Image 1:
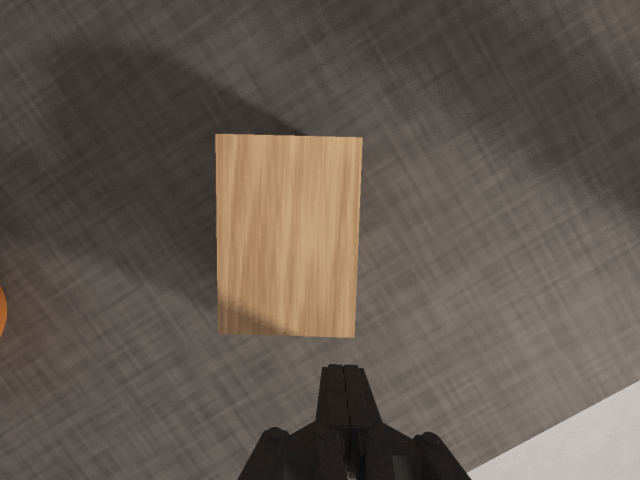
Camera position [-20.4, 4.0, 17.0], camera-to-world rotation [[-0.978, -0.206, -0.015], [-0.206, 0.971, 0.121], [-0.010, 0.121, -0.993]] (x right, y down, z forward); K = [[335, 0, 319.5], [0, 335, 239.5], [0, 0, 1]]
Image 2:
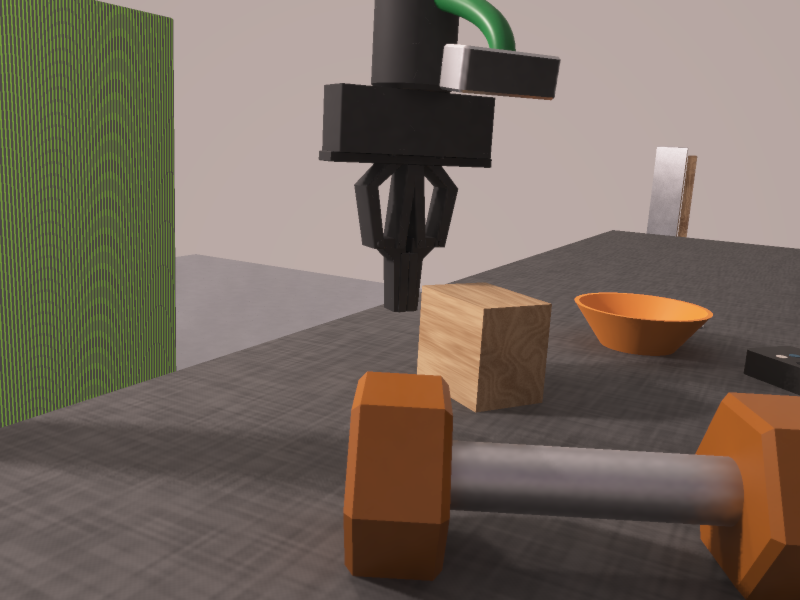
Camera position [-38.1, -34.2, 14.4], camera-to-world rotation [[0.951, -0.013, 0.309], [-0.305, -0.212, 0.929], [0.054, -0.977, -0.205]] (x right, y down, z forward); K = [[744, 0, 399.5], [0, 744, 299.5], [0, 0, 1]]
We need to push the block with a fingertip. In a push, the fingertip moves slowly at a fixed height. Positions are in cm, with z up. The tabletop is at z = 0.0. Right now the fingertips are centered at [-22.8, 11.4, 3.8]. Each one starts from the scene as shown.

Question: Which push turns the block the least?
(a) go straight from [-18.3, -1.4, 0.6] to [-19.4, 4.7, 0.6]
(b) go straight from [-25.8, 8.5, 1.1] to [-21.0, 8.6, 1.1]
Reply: (a)
